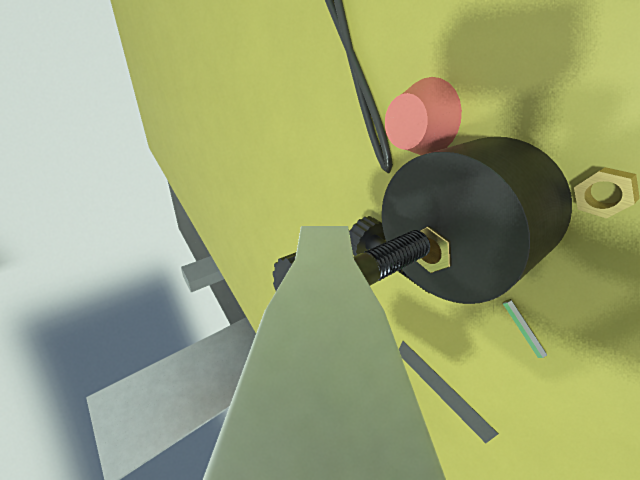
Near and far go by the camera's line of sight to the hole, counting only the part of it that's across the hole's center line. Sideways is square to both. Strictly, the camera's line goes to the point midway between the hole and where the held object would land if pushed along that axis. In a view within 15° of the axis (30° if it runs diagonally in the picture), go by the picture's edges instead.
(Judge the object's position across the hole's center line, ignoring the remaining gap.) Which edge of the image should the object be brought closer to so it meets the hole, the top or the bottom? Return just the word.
bottom

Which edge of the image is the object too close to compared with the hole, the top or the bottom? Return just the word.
top

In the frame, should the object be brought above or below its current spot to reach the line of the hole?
Below

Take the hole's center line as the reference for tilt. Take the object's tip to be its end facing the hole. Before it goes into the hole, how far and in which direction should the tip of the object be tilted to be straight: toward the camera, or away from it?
1.6° toward the camera

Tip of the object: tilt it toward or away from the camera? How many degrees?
Toward, 1.6°

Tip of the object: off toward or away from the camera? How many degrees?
Away, 1.6°

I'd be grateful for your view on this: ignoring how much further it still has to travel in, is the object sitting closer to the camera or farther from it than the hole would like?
closer

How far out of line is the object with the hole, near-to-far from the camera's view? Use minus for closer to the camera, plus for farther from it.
-3.5 mm

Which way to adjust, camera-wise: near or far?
Far.
